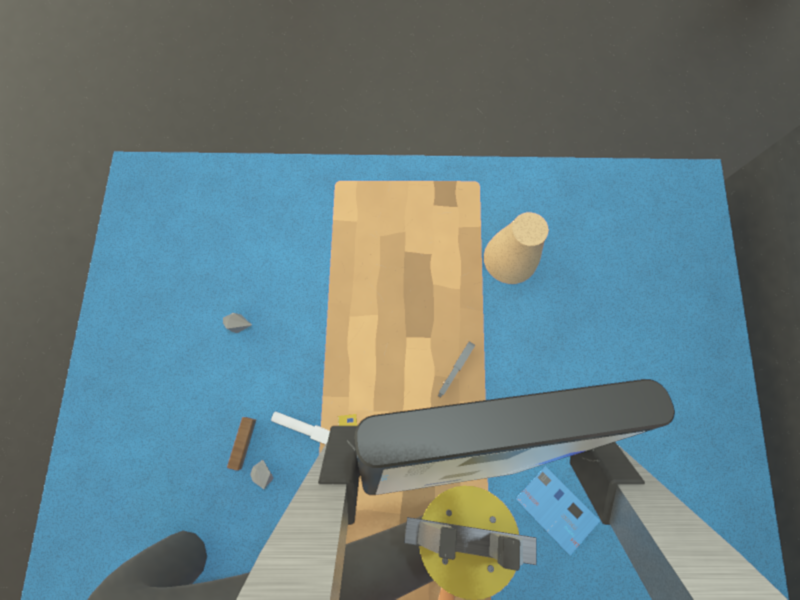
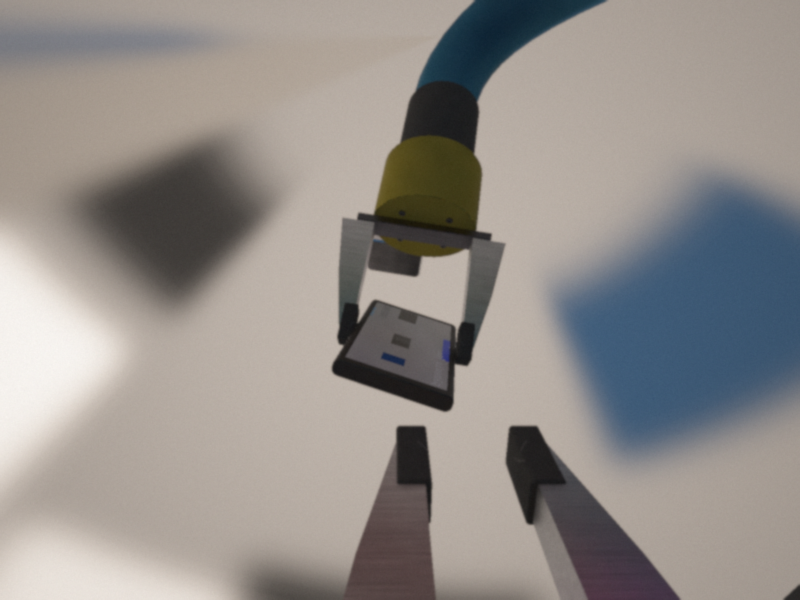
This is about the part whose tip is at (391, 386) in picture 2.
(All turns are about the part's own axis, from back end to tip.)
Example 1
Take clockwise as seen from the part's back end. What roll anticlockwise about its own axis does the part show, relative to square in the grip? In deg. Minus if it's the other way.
8

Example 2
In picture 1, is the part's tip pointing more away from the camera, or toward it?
Away
